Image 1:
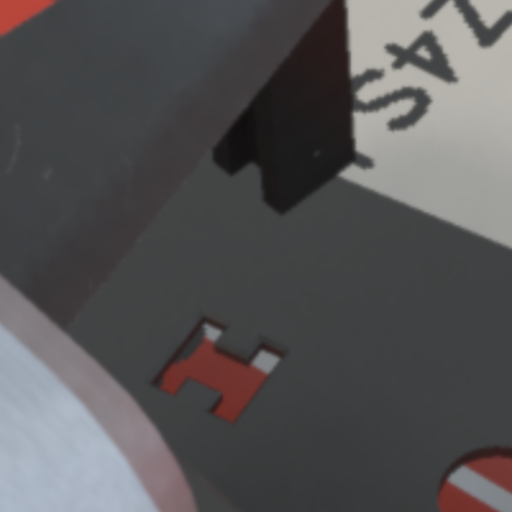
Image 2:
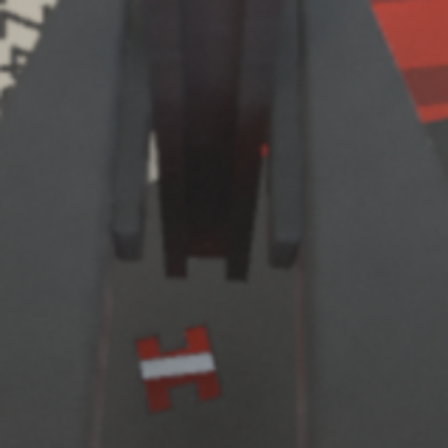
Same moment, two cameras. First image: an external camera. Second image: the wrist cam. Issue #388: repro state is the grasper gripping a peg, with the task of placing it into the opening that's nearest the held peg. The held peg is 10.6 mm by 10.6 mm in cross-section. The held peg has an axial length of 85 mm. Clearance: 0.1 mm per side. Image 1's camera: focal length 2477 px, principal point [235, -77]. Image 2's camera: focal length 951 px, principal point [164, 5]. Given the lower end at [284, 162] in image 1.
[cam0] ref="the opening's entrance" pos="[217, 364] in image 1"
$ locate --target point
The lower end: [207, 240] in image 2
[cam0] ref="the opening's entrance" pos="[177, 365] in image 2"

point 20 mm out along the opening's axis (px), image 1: [203, 247]
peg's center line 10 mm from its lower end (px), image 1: [278, 95]
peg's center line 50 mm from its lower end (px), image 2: [212, 36]
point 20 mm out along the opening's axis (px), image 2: [175, 328]
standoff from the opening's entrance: 29.4 mm
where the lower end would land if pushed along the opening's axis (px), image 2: [205, 308]
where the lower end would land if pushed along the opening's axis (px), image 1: [299, 339]
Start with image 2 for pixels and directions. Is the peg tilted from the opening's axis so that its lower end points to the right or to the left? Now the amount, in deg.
0 degrees
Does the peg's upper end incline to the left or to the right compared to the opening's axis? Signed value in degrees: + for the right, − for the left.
0
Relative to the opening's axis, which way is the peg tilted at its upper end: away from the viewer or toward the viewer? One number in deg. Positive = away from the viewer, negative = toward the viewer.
0
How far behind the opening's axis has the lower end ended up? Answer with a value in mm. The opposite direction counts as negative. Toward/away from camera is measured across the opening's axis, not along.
8.7
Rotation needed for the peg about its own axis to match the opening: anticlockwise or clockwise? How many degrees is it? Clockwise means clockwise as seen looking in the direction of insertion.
anticlockwise, 16 degrees
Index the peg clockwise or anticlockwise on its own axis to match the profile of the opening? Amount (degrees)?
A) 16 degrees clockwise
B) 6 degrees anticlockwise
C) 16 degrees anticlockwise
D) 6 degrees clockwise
C
